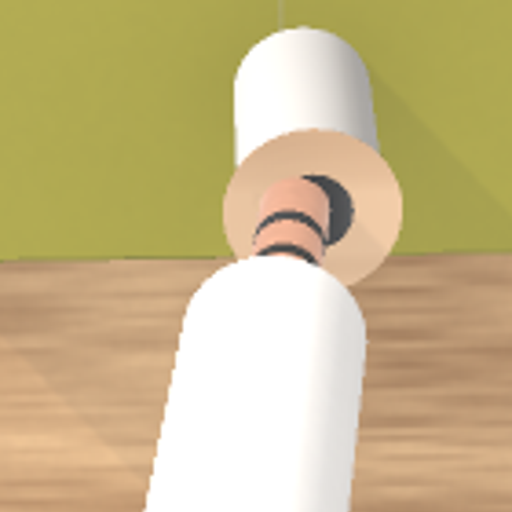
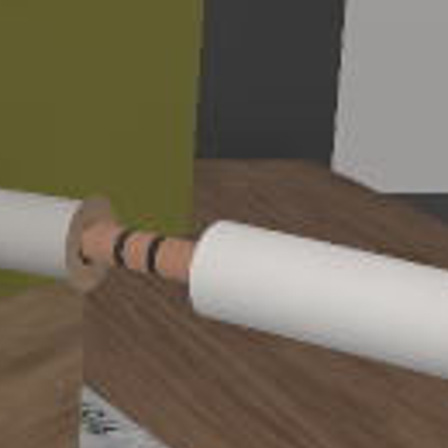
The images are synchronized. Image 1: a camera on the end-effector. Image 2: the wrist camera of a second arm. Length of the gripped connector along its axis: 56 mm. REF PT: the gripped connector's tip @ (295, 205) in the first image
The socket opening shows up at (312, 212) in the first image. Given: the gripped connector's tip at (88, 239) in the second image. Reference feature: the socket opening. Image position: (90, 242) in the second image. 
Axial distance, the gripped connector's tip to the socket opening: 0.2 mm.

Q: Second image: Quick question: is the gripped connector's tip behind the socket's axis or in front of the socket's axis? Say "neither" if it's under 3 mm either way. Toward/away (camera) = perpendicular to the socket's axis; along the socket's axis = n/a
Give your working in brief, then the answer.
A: The second image: tip at (88, 239), socket at (90, 242)
The first image: tip at (295, 205), socket at (312, 212)
Let g be the gap along the axis, d the offset away from the second image's camera, and s the offset downward in the second image
s ≈ -0.3 mm
In the second image it looks -0.3 mm out along the axis: 0.87 g + 0.5 d = -0.3
In the first image it looks -0.8 mm across the axis (right is positive): 0.94 d - 0.34 s = -0.8
Solving: g = 0.2 mm, d = -1.0 mm
So: neither

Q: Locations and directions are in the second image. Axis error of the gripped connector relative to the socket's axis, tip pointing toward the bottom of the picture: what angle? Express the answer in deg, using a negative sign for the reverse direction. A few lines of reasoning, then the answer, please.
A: Tip at (88, 239)
30 mm back along its center line: (378, 307)
If it were straight, that would be at (394, 294)
The difference has a component of 15.6 px toward the bottom of the picture
At about 11.95 px/mm, that's 15.6 / 11.95 = 1.3 mm
Its back end leans asin(1.3 / 30) = 2° that way, so its tip points toward the top of the picture
So: -2

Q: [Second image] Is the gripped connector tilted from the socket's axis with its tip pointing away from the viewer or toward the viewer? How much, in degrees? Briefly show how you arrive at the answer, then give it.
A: Tip at (88, 239)
30 mm back along its center line: (378, 307)
If it were straight, that would be at (394, 294)
The difference has a component of 11.7 px toward the viewer
At about 4.1 px/mm, that's 11.7 / 4.1 = 2.9 mm
Its back end leans asin(2.9 / 30) = 6° that way, so its tip points away from the viewer
So: 6 deg away
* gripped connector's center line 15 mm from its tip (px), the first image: (273, 349)
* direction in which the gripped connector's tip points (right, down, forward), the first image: [0.10, -0.58, 0.81]
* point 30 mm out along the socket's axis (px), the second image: (395, 297)
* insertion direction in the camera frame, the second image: [-0.90, -0.24, 0.36]
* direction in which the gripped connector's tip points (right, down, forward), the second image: [-0.85, -0.29, 0.44]
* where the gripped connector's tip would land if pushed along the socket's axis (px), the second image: (86, 239)
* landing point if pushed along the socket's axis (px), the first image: (295, 203)

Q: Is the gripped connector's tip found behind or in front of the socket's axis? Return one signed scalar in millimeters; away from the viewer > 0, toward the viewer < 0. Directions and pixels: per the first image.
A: -0.6
